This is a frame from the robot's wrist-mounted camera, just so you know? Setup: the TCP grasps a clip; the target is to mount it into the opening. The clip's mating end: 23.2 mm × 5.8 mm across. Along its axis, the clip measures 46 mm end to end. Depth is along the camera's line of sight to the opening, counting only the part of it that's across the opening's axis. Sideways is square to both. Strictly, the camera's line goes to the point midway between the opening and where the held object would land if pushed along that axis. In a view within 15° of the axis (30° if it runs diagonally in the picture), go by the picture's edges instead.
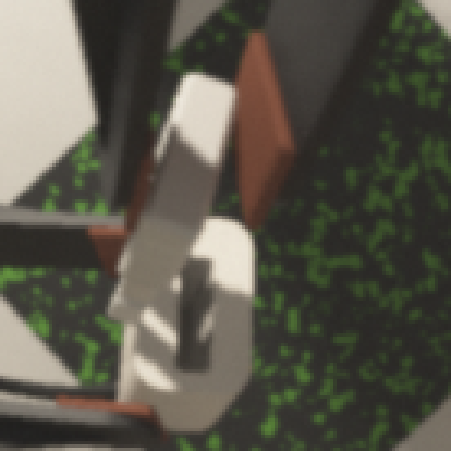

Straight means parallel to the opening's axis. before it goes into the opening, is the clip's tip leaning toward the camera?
no
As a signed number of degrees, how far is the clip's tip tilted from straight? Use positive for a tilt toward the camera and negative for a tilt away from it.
-2°
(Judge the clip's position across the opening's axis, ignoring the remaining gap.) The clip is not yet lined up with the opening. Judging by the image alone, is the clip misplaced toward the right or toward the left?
Toward the left
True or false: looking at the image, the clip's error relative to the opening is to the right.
False
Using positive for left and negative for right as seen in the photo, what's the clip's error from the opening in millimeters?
+13.0 mm
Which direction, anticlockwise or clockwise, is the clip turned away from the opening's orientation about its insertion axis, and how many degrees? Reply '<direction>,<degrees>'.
clockwise,12
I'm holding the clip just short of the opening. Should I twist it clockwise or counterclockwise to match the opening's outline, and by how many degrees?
Counterclockwise, 12 degrees.
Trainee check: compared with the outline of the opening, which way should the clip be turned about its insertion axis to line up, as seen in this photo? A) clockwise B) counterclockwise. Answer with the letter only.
B
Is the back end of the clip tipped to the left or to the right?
right
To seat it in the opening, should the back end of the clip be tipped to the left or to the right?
left
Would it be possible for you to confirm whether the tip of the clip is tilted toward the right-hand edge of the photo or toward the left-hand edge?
It is tilted toward the left-hand edge.
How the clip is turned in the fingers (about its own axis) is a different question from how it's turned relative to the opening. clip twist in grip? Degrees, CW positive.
+21°
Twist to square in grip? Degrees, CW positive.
-21°
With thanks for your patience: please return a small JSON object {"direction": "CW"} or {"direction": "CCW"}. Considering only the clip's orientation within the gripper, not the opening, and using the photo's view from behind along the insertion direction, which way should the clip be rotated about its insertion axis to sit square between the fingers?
{"direction": "CCW"}
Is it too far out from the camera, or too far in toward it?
Too far out from the camera, 3.0 mm.
